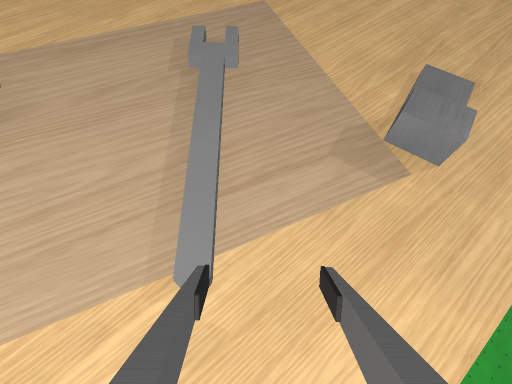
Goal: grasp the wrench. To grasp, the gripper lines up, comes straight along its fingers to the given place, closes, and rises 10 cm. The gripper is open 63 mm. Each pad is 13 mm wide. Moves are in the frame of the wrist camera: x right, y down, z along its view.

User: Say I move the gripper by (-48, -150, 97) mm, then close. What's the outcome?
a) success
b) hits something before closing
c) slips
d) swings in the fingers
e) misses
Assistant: e

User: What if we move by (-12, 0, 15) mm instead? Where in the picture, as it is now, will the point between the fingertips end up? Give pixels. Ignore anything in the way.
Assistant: (244, 268)

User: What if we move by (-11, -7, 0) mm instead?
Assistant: (244, 262)

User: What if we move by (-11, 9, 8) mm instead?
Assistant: (246, 286)

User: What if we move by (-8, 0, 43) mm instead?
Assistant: (252, 257)

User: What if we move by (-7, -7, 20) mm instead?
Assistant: (252, 254)

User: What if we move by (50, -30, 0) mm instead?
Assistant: (352, 223)
